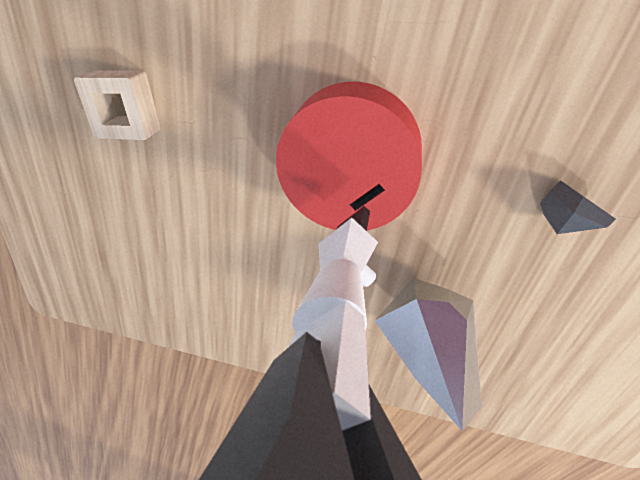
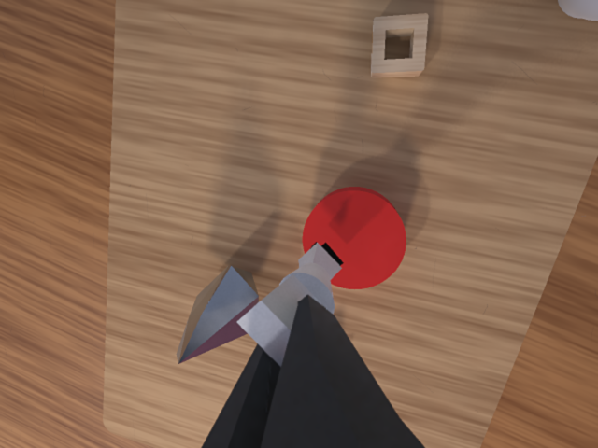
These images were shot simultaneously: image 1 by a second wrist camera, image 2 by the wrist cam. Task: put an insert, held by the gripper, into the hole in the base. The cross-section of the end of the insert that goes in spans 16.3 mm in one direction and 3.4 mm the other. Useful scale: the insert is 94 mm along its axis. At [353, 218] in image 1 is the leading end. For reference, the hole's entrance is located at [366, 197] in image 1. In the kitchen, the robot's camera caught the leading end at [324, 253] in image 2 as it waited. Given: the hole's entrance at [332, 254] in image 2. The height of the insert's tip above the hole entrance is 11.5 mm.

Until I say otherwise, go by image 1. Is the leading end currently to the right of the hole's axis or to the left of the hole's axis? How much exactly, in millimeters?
Left, 3.5 mm
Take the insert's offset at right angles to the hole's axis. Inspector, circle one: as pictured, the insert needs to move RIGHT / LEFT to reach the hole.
Right
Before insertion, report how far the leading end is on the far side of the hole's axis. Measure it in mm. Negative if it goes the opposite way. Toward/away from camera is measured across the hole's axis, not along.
+4.5
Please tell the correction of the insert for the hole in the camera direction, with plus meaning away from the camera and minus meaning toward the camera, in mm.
-4.5 mm
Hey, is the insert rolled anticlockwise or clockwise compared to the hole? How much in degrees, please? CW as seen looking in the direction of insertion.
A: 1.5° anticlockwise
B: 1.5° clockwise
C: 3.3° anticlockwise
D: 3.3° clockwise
C
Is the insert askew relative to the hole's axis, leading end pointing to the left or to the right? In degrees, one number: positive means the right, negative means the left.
-0.6
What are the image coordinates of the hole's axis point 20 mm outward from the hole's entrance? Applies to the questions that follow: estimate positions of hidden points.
[361, 222]
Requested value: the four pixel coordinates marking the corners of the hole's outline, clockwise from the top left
[348, 204], [379, 183], [385, 190], [355, 211]
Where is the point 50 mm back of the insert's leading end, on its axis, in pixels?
[334, 301]
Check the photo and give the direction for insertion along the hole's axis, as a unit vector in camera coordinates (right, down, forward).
[0.20, -0.56, 0.80]
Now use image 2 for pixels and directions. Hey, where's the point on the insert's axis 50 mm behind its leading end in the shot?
[309, 289]
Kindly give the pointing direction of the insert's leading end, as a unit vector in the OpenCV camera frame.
[0.20, -0.23, 0.95]
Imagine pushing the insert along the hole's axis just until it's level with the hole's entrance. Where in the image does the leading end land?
[326, 247]
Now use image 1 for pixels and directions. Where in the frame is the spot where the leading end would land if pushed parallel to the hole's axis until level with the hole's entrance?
[356, 204]
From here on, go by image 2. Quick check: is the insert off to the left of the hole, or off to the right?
It's off to the left.
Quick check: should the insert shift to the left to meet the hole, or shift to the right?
It should shift to the right.
